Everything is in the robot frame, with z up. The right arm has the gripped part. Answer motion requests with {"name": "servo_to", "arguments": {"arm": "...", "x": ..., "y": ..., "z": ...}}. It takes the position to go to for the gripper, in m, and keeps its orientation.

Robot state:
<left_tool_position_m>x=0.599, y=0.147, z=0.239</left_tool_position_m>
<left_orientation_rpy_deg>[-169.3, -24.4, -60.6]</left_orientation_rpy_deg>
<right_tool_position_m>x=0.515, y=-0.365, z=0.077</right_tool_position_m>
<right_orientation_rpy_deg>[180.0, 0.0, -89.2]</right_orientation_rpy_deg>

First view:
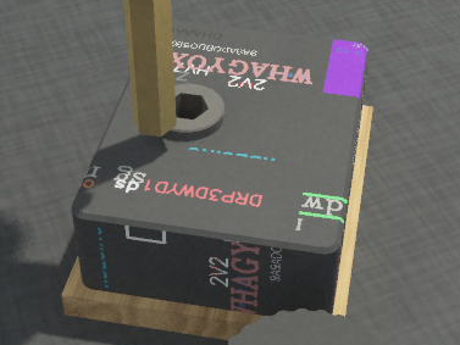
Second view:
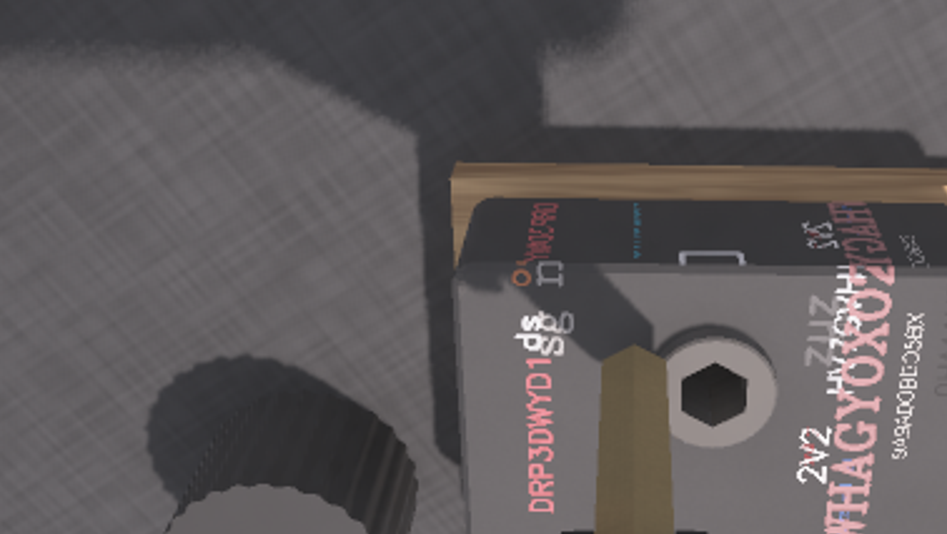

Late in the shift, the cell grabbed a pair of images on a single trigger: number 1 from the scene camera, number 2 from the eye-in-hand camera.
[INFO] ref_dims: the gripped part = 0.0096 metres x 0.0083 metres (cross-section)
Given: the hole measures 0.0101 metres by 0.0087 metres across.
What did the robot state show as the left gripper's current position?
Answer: x=0.599, y=0.147, z=0.239
